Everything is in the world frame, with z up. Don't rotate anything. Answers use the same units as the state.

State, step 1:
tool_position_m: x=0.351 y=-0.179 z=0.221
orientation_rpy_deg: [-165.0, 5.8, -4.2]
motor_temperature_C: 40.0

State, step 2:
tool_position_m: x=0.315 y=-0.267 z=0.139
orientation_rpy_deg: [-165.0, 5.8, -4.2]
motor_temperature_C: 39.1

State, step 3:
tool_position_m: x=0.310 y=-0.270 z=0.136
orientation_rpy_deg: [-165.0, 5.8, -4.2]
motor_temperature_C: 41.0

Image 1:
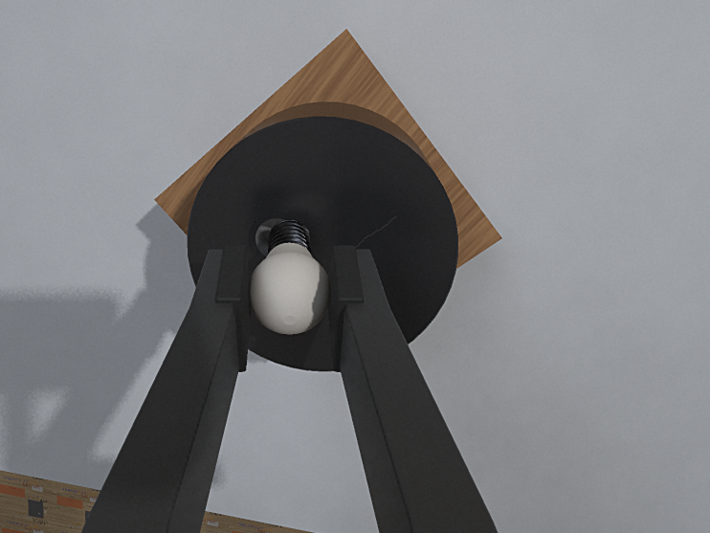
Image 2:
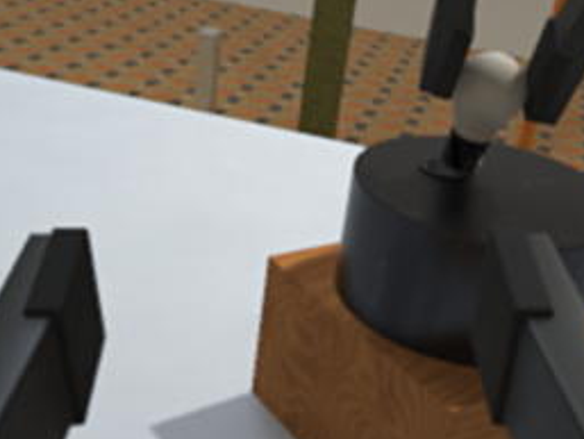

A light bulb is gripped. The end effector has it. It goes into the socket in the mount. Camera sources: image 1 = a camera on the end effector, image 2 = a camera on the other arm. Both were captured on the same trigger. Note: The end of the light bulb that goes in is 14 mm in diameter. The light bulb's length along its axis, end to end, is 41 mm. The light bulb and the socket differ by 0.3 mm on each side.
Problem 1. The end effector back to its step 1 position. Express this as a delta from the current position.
x=0.041 y=0.091 z=0.085
